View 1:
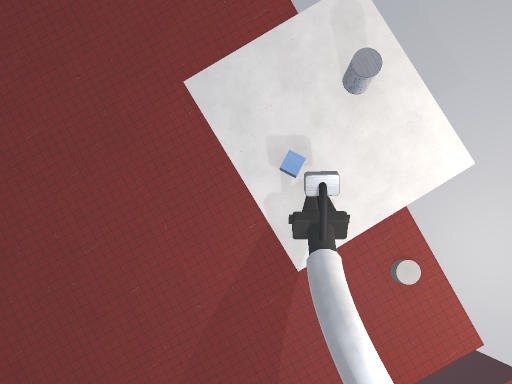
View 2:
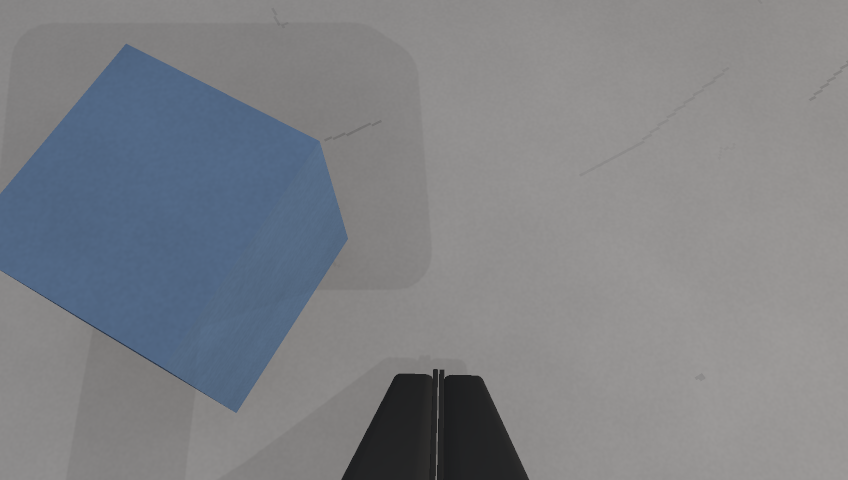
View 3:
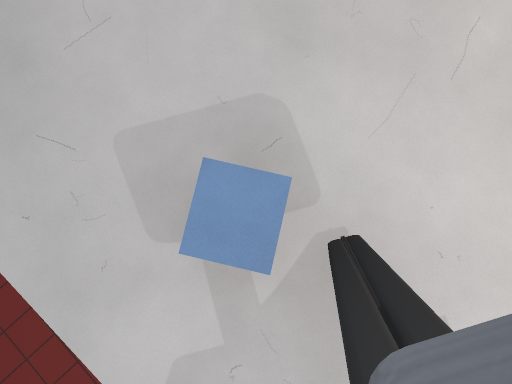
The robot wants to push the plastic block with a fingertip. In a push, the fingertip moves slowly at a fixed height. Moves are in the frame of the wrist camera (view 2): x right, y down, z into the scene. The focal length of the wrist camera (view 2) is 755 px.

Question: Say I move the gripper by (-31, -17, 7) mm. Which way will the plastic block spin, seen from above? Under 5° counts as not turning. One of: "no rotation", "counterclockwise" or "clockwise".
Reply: no rotation
